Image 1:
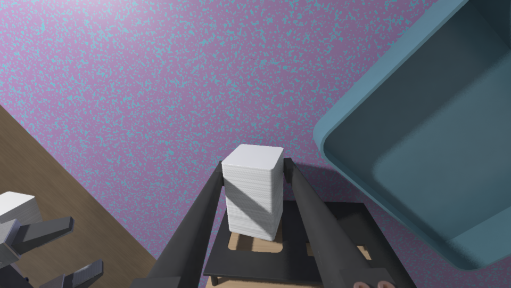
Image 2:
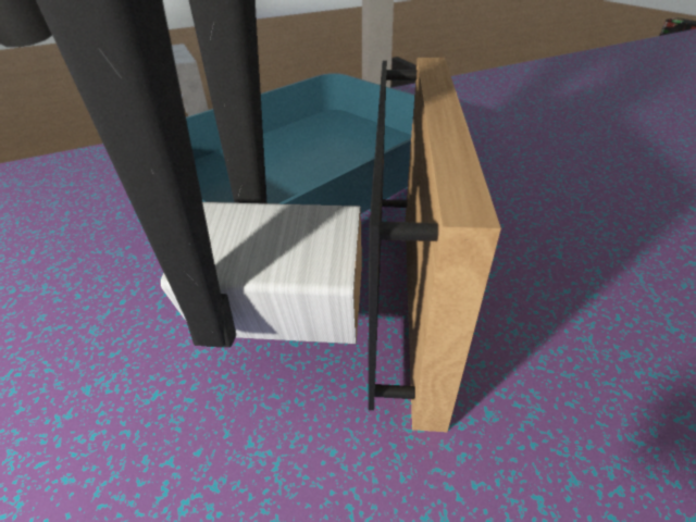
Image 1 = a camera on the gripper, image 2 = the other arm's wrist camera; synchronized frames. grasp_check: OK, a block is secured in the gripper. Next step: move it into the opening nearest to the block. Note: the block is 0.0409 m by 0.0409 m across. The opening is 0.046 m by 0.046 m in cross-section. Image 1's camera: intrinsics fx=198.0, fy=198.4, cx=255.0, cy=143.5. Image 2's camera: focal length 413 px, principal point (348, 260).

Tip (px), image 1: (257, 219)
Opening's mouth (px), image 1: (256, 229)
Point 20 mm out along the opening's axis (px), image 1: (255, 211)
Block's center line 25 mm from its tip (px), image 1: (256, 197)
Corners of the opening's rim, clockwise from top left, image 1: (236, 211), (281, 213), (282, 253), (226, 249)
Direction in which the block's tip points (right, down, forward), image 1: [0.04, 0.93, 0.37]
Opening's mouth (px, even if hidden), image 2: (372, 264)
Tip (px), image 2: (358, 276)
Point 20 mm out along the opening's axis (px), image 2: (321, 263)
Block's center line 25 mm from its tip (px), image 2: (296, 274)
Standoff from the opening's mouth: 5.7 mm
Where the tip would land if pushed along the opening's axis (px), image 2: (372, 277)
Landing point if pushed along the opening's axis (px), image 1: (257, 224)
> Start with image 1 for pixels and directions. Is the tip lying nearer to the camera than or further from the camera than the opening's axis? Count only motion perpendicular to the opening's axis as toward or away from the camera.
Further
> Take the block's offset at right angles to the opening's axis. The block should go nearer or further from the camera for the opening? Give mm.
Nearer, 6.6 mm.
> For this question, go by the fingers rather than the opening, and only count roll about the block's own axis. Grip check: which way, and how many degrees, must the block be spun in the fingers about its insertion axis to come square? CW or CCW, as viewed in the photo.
CCW 20°
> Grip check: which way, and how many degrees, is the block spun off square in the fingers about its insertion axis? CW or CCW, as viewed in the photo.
CW 20°
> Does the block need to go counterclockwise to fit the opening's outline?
Yes
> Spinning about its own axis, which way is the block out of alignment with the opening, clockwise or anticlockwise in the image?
It's out clockwise.
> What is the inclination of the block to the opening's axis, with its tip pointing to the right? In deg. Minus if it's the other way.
0
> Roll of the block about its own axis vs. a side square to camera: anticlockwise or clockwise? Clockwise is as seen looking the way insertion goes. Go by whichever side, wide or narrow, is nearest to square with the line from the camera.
Clockwise
